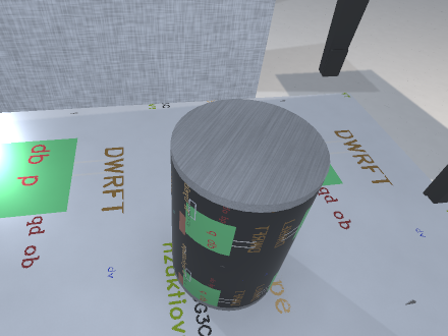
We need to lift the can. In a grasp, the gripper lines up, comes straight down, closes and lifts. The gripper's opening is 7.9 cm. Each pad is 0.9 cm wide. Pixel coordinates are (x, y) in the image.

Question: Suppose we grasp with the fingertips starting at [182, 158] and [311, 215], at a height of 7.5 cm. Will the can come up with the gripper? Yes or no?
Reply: Yes
